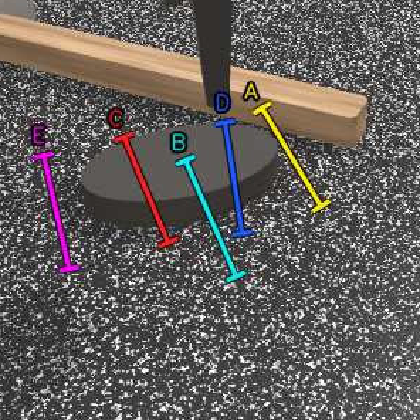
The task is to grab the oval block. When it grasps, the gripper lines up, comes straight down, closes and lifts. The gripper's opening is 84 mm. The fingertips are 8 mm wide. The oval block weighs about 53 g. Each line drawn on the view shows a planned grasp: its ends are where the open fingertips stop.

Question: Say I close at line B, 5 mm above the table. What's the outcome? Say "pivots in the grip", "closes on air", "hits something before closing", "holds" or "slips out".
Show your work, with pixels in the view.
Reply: Open fingertips: (185, 160) and (236, 276)
Way in: a finger hits the oval block at (175, 145).
Answer: hits something before closing
